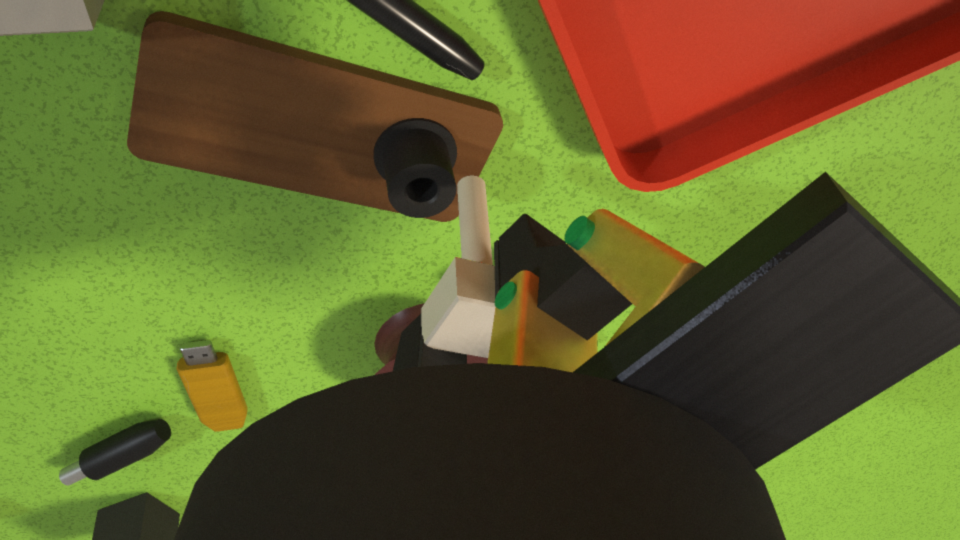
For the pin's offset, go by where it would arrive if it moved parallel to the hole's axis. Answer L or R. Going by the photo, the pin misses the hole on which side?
R

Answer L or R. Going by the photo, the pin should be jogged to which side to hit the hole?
L

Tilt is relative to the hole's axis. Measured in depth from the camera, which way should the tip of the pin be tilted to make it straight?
Away from the camera

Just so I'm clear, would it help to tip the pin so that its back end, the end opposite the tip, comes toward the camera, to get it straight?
Yes

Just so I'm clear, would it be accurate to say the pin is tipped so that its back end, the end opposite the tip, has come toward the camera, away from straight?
No

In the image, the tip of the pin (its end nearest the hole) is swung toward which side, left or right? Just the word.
right

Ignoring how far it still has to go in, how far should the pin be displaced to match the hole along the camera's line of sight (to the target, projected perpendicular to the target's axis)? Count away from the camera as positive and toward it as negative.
+2 mm

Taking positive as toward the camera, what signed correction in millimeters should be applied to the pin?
-2 mm

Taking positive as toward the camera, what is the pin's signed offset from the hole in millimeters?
+2 mm
